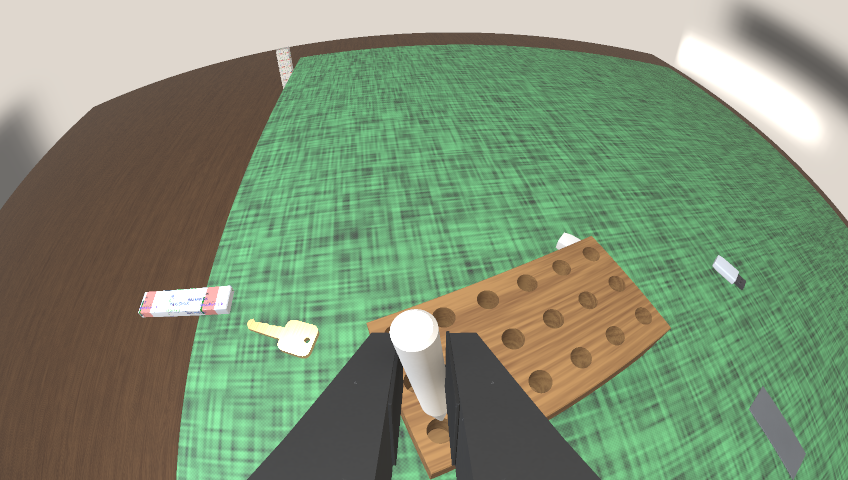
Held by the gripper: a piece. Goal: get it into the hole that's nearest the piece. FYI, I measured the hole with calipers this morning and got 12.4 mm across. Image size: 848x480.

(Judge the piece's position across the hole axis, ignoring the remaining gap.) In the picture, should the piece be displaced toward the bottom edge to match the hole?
Yes

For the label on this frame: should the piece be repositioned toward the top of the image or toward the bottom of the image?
Bottom

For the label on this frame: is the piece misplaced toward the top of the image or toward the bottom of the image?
Top

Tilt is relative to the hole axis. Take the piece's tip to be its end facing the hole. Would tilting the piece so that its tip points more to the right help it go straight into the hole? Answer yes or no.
no
